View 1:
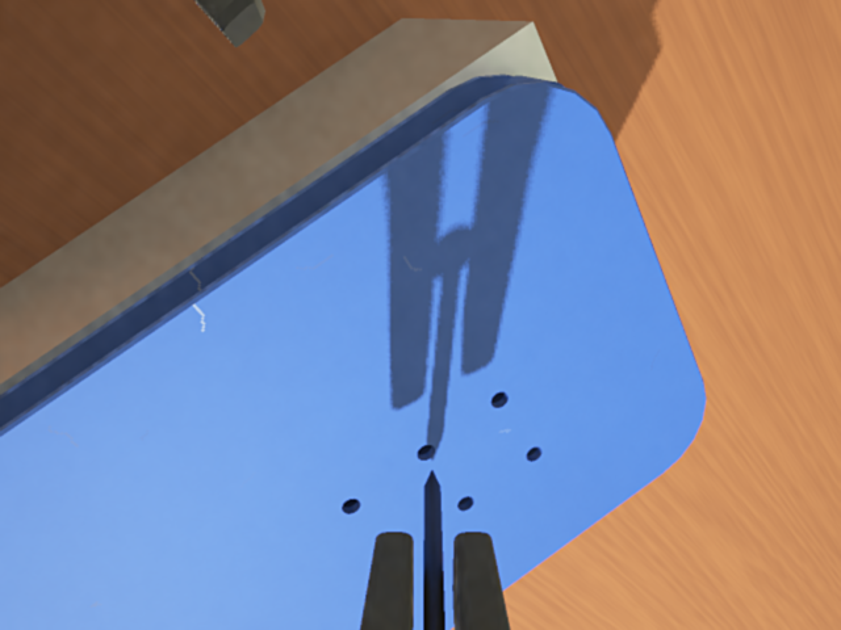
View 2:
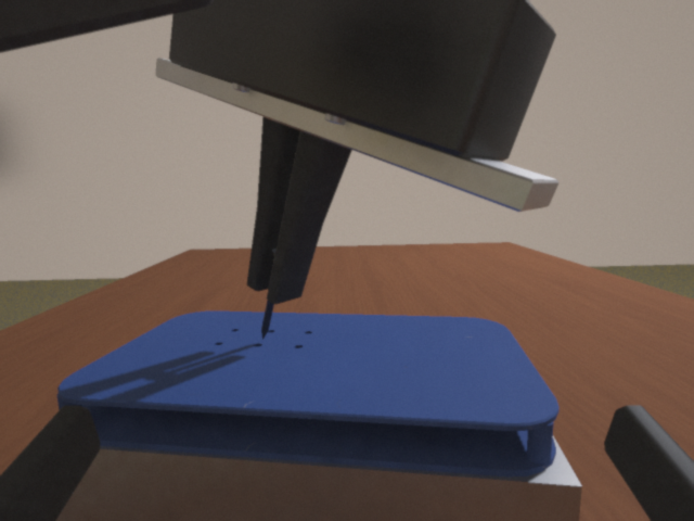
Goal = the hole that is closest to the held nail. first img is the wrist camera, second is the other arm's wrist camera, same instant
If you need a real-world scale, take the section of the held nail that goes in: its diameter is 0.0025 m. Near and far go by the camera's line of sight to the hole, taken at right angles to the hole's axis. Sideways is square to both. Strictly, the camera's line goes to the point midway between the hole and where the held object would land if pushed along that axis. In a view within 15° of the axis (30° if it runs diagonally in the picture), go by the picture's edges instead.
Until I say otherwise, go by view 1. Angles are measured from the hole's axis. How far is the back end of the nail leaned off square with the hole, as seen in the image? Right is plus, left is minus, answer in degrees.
-18°
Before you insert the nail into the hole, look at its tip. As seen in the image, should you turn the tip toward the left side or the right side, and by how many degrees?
The left side, 18 degrees
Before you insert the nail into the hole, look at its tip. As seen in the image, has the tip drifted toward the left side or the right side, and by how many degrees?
The right side, 18 degrees
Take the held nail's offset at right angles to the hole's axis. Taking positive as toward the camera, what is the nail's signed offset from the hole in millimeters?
-3 mm
